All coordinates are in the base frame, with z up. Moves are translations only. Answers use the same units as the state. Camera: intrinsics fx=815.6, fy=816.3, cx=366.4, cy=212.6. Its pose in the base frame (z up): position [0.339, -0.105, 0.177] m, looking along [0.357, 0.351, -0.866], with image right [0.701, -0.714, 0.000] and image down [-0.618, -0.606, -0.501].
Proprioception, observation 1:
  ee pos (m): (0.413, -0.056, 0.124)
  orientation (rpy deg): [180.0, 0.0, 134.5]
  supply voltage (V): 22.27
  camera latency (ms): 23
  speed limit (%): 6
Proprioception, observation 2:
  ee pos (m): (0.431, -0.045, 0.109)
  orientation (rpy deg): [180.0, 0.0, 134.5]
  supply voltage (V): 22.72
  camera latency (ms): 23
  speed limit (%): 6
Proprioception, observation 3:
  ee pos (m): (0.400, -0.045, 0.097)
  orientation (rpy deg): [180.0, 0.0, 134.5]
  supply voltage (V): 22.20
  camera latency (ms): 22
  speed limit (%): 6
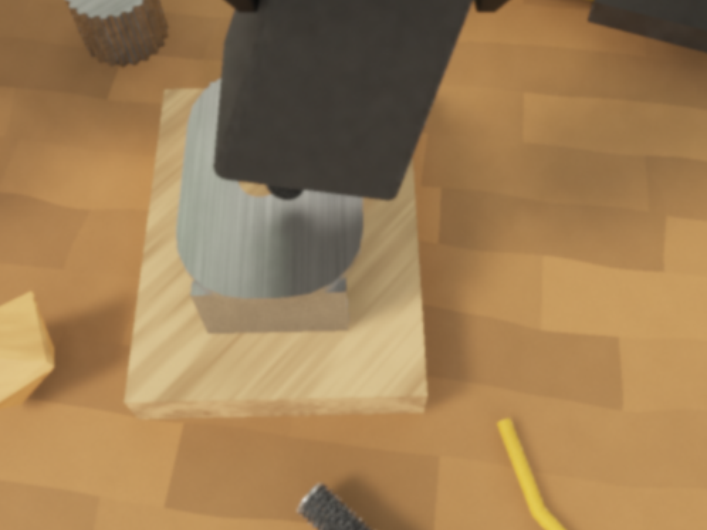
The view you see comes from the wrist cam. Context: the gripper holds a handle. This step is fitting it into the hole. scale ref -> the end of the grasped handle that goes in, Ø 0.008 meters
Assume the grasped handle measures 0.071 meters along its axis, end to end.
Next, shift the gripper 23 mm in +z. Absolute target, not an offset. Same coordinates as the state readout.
(0.400, -0.045, 0.120)
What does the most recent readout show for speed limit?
6%
